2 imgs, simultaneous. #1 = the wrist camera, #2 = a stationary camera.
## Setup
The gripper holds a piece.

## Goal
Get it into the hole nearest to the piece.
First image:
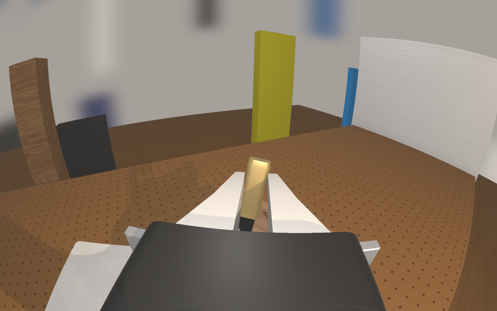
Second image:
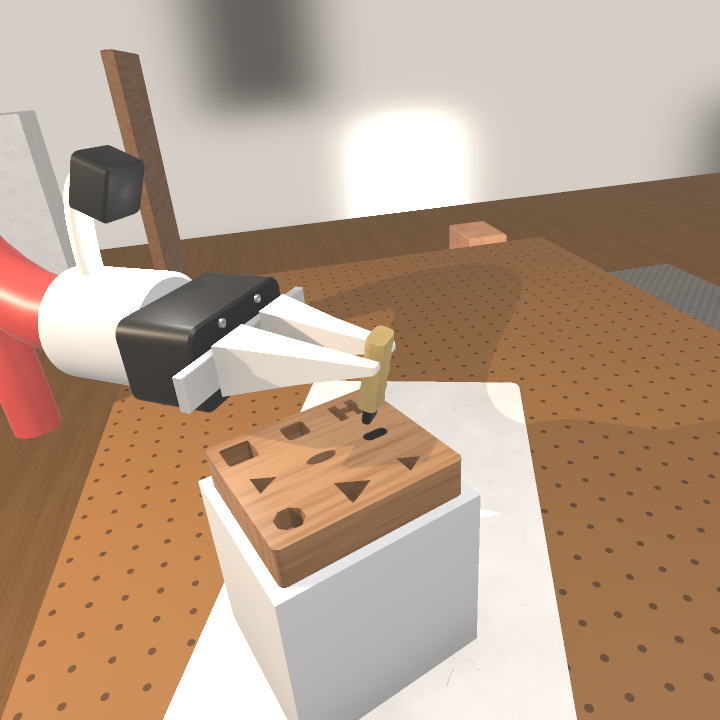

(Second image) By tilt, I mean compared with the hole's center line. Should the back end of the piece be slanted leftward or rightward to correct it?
It should be slanted leftward.
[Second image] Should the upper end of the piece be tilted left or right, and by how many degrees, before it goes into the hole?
Left, 9 degrees
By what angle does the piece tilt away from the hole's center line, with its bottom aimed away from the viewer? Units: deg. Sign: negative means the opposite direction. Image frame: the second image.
14
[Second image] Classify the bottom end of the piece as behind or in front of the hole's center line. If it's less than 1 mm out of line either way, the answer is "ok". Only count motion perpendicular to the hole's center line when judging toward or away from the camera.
behind
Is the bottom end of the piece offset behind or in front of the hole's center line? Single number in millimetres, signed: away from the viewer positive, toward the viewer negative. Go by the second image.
4
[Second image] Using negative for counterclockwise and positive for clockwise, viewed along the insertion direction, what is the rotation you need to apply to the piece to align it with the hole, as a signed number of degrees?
+31°
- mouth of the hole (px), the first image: [247, 232]
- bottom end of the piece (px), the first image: [244, 228]
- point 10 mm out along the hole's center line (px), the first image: [247, 224]
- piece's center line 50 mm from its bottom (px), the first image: [258, 170]
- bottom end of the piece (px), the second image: [369, 417]
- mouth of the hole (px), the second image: [375, 433]
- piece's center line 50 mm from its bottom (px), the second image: [378, 347]
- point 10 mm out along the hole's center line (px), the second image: [374, 418]
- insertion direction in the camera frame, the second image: [0.08, 0.88, 0.46]
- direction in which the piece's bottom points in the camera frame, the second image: [-0.08, 0.75, 0.66]
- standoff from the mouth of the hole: 9 mm
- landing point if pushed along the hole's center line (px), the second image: [370, 430]
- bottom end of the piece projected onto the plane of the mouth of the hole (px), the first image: [244, 235]
